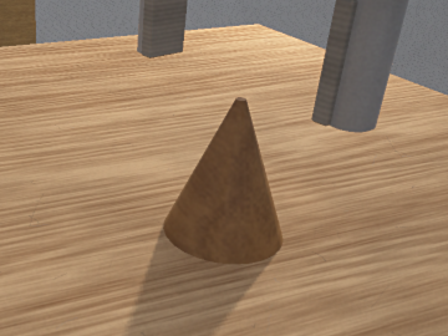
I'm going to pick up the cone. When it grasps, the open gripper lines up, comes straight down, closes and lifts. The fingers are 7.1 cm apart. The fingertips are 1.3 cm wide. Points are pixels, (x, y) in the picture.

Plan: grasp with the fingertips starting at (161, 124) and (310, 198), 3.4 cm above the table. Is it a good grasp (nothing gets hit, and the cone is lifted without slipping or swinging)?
Yes
